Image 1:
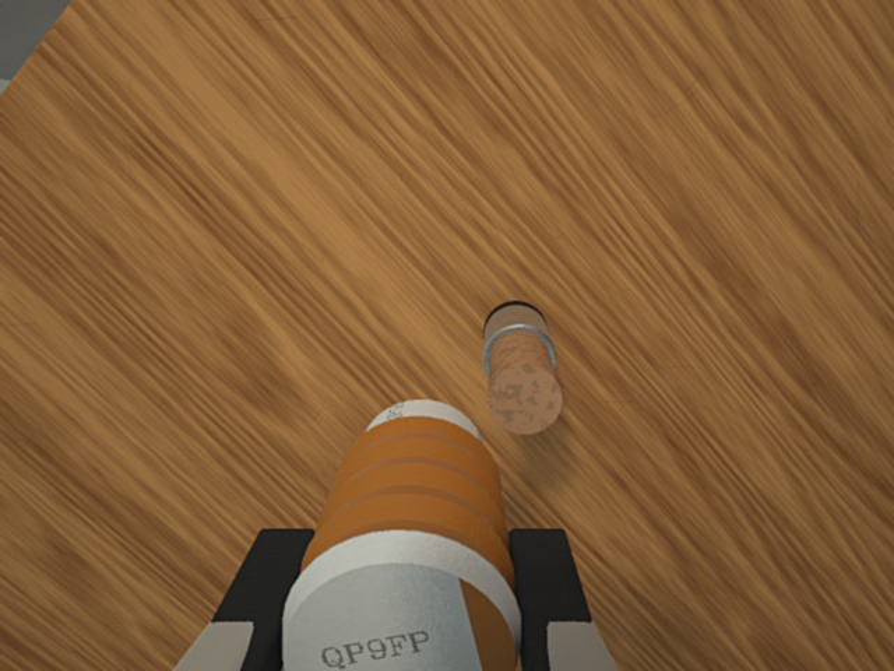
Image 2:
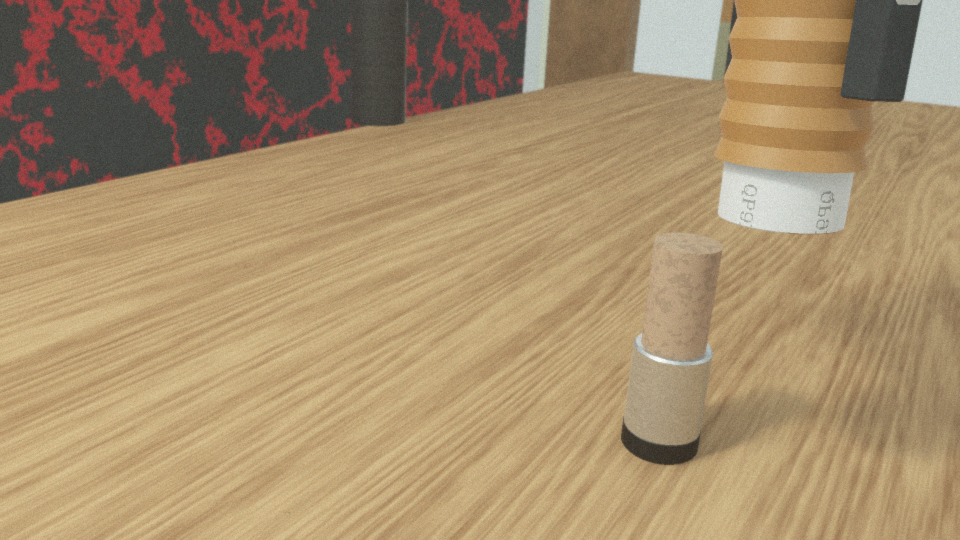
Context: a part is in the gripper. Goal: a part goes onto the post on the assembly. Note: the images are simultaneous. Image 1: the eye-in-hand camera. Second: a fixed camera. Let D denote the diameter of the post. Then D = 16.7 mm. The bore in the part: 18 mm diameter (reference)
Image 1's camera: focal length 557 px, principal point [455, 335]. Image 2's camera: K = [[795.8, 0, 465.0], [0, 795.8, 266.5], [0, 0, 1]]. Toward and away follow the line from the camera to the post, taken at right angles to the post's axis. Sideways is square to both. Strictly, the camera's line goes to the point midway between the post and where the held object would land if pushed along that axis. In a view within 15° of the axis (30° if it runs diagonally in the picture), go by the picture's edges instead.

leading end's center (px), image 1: [422, 457]
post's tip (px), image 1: [525, 400]
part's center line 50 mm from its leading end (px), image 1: [400, 654]
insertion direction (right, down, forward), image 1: [0.07, -0.27, 0.96]
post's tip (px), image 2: [688, 243]
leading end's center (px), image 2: [779, 220]
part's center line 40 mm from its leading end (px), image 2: [807, 32]
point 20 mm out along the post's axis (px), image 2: [699, 164]
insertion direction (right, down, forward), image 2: [-0.04, 0.93, 0.35]
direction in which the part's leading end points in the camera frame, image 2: [-0.03, 0.96, 0.29]
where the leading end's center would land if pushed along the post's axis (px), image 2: [769, 272]
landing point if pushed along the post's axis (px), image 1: [429, 431]
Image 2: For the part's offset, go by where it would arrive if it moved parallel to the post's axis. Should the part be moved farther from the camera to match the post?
Yes
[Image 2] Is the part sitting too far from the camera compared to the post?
No
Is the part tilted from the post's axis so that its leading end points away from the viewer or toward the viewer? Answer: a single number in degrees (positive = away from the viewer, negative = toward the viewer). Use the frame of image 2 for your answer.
-3
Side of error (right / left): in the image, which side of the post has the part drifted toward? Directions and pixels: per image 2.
Right
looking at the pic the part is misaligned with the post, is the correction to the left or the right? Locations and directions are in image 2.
to the left
